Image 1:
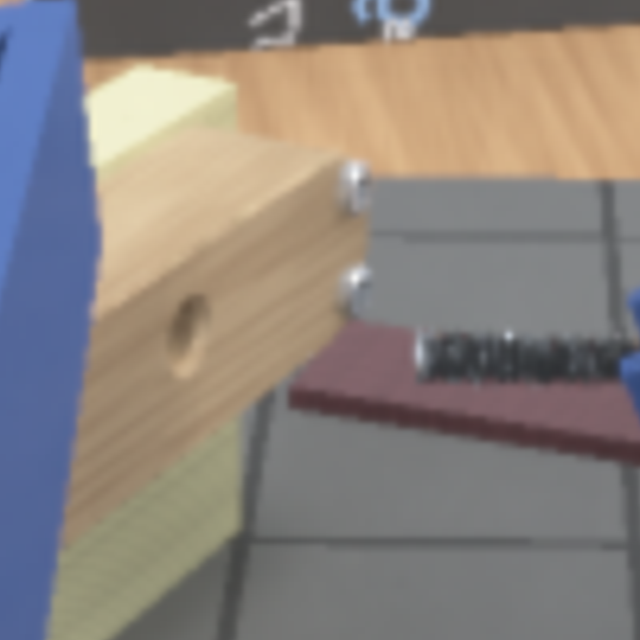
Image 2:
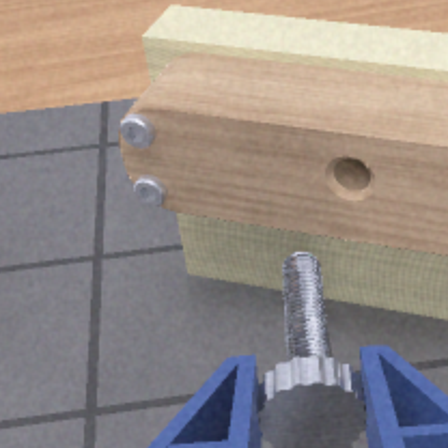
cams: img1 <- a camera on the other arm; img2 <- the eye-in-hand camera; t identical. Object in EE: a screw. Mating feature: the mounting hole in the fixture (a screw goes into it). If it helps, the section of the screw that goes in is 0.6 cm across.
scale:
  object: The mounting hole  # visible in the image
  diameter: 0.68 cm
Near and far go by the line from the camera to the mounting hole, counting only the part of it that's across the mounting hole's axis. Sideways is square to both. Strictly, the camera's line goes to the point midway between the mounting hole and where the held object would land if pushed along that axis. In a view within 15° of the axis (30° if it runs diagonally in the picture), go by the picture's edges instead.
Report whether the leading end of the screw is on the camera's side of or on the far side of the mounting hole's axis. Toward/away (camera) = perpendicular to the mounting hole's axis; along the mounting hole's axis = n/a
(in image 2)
Camera's side
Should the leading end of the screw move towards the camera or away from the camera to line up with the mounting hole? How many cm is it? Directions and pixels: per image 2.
Away, 0.3 cm
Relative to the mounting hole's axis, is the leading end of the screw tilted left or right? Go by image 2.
Left
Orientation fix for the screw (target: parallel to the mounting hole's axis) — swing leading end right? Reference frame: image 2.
Yes
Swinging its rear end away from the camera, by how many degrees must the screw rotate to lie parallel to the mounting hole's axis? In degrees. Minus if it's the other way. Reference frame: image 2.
+9.7
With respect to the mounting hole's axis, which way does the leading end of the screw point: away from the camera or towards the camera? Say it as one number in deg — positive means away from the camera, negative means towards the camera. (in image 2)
+9.7
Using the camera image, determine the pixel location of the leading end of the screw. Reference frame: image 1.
(417, 357)
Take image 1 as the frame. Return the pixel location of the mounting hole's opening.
(189, 335)
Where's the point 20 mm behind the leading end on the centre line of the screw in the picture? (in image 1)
(605, 361)
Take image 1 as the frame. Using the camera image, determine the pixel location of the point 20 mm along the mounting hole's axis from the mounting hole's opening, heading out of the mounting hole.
(349, 371)
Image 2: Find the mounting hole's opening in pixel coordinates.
(350, 179)
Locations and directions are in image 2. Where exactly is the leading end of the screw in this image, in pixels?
(301, 266)
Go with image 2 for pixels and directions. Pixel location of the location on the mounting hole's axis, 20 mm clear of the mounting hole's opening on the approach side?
(316, 249)
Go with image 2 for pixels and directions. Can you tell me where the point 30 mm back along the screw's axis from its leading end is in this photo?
(312, 412)
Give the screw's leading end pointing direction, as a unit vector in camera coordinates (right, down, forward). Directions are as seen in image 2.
[-0.07, -0.67, 0.74]
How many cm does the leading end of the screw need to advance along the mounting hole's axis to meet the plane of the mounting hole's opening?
2.8 cm
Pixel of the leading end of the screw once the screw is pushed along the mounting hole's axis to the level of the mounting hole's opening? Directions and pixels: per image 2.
(351, 163)
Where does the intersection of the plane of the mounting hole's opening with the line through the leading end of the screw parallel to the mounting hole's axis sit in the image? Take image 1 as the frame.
(190, 307)
